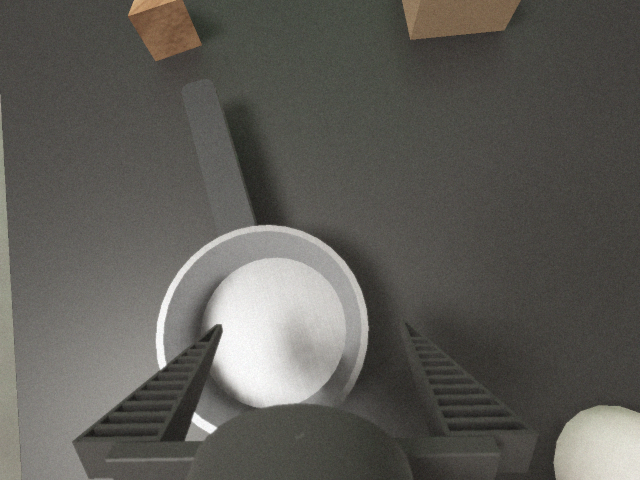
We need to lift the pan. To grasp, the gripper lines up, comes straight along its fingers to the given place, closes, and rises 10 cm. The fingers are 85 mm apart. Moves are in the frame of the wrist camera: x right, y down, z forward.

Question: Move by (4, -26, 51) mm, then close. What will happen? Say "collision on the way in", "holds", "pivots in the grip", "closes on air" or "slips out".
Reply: pivots in the grip
